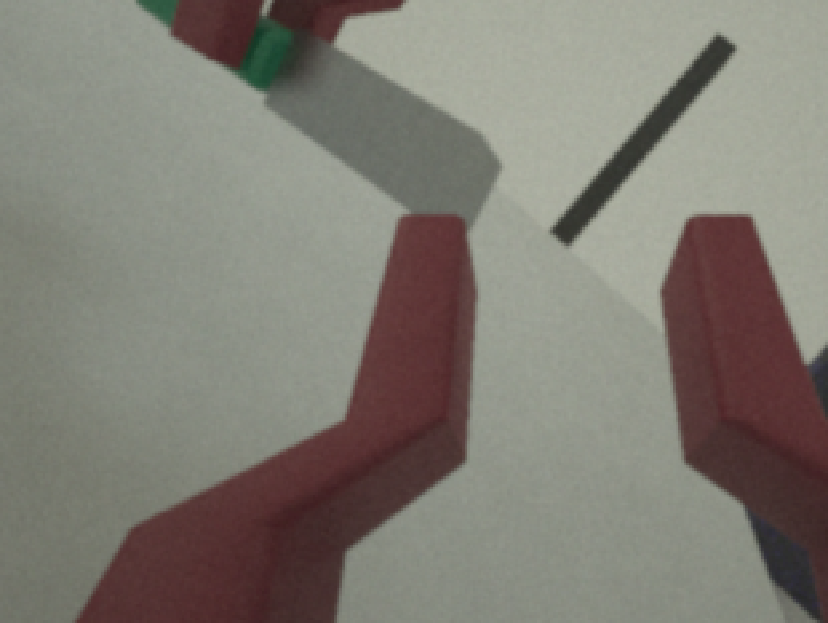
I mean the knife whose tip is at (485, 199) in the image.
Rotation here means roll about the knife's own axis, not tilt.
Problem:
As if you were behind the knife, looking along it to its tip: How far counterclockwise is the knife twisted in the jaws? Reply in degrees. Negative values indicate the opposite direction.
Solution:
0
